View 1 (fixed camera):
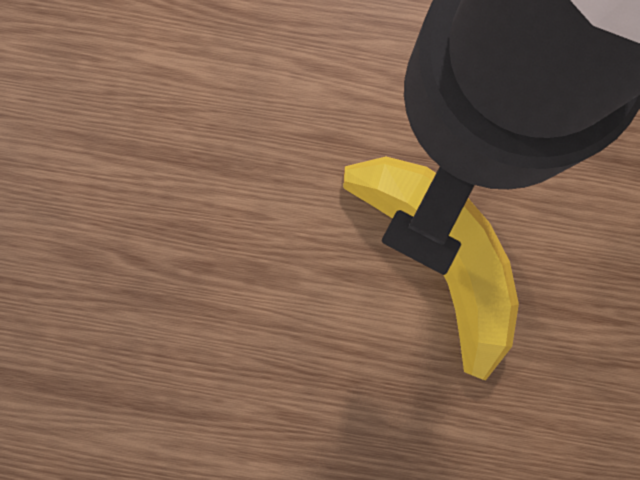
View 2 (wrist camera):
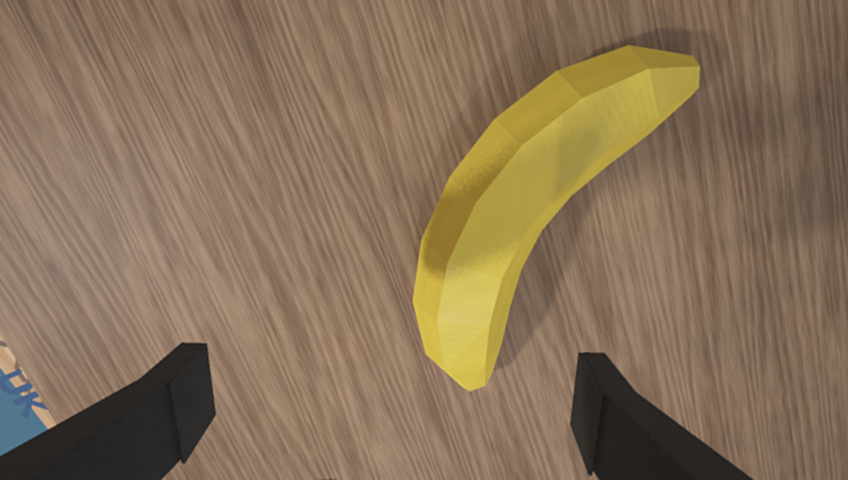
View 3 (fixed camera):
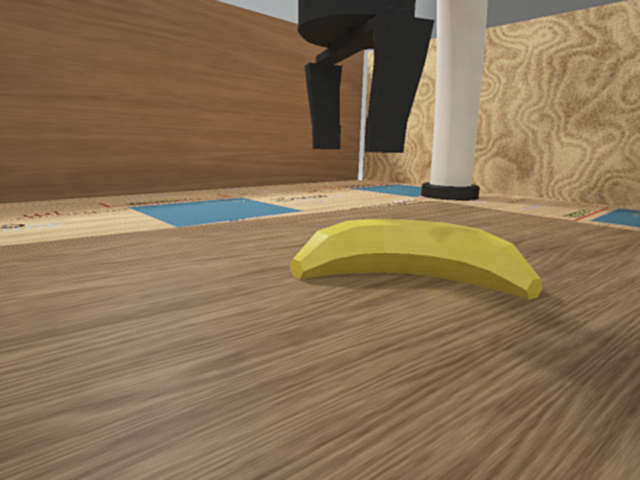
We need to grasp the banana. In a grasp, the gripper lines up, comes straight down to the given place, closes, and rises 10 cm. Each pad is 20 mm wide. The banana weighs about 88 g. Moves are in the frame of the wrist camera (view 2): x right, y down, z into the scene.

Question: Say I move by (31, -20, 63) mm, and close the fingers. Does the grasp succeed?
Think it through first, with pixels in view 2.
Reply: Open fingertips: (366, 279) and (611, 285)
Their height above the table: 7 mm
Way in: clear.
The fingers overlap it by 24 mm from their tips.
Width at the pads: 35 mm
Once gripped, the pads press on it head-on.
Weight: about 88 g
Center of mass: (515, 214), 34 mm horizontally from the middle of where it's gripped
The pads can hold that.
Answer: Yes

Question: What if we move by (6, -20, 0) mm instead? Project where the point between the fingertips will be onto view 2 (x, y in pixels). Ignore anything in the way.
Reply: (414, 304)

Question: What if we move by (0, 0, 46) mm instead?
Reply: (400, 346)

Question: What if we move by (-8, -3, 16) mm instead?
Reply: (367, 358)

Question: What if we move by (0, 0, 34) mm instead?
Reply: (398, 354)

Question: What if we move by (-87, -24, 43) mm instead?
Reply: (132, 274)

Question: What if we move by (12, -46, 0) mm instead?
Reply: (439, 196)
